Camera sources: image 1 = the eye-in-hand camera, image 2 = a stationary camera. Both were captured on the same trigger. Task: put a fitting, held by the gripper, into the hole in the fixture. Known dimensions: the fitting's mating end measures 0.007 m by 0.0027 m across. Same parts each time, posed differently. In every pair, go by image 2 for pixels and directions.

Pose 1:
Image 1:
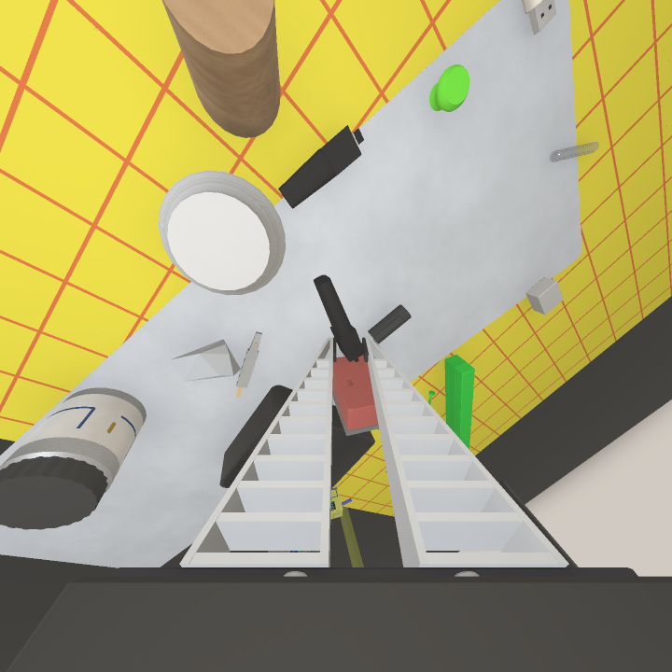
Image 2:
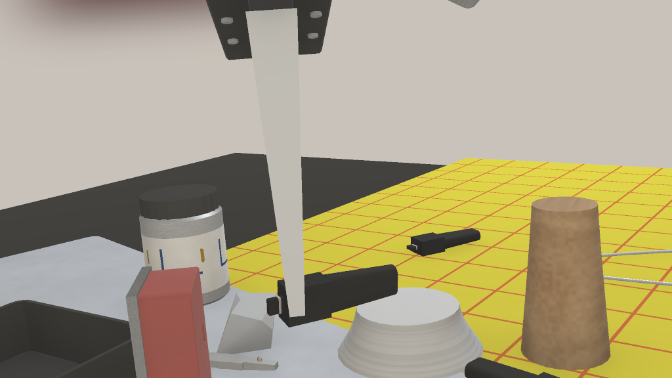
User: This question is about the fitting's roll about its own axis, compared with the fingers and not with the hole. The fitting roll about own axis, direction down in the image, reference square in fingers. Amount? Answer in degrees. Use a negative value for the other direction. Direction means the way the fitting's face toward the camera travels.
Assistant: 22
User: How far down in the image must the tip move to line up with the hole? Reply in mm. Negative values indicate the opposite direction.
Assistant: 8.5
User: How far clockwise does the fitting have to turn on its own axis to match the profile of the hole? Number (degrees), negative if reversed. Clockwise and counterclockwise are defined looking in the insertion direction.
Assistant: 6
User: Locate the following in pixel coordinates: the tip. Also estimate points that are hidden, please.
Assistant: (267, 307)

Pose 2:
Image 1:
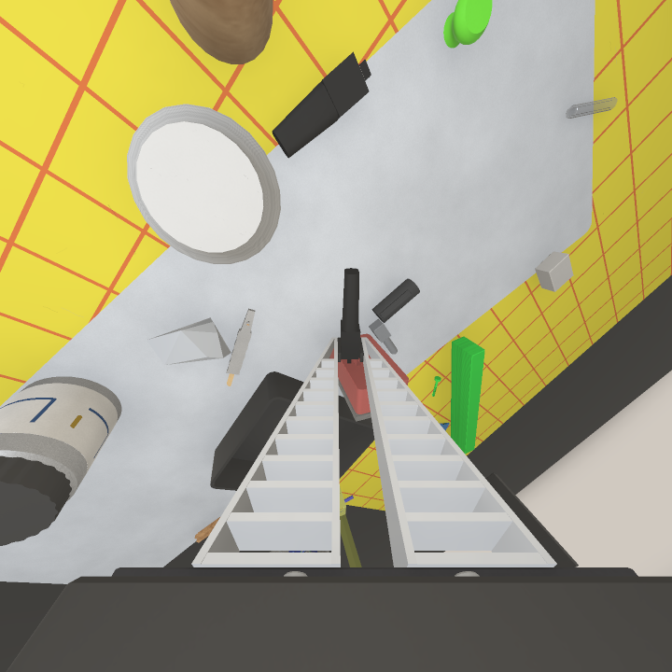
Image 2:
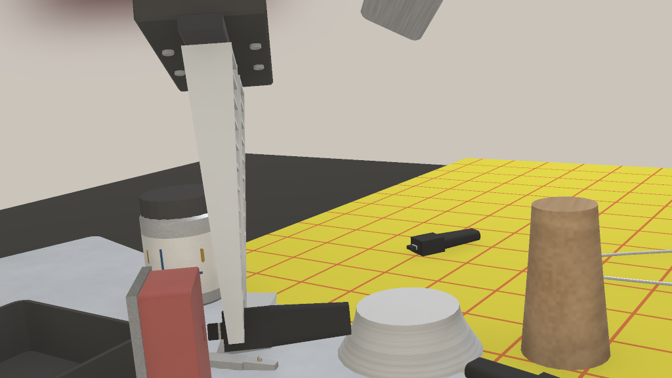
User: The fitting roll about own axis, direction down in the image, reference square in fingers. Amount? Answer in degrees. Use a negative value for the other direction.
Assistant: 0
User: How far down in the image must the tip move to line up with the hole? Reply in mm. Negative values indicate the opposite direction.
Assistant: 0.6
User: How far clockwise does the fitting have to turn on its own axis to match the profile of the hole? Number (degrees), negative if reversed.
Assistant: -17
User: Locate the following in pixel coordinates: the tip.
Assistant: (208, 332)

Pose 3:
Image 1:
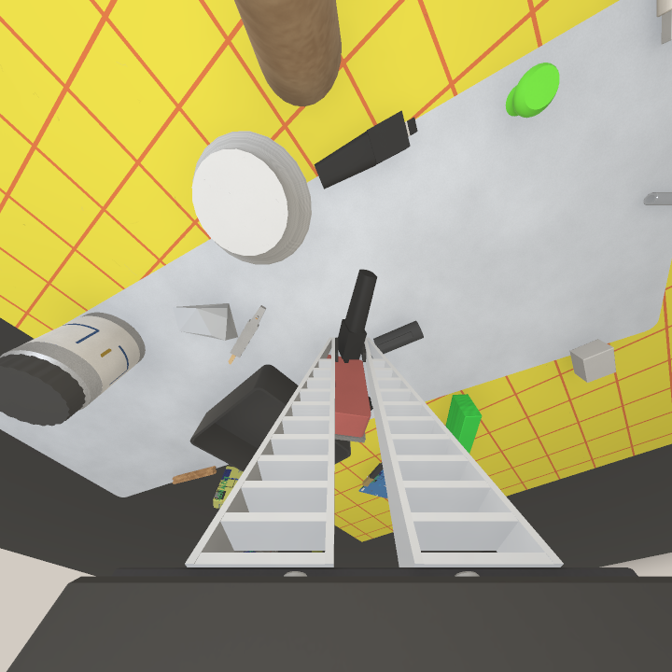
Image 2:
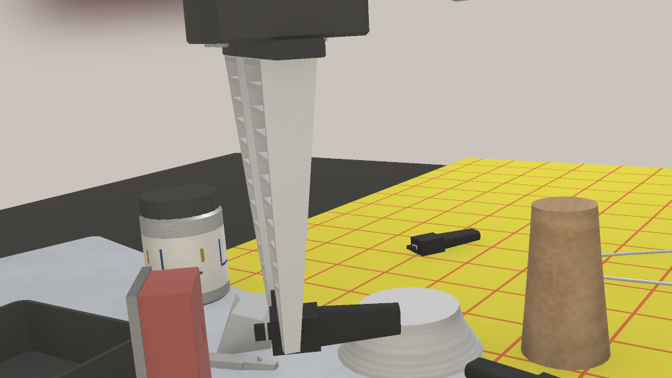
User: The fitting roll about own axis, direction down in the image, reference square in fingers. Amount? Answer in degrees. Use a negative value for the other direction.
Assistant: 13
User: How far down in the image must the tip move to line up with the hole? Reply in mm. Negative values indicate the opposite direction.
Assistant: -1.6
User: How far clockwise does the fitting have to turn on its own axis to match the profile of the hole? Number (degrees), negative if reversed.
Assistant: 13
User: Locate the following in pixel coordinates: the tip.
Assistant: (254, 332)
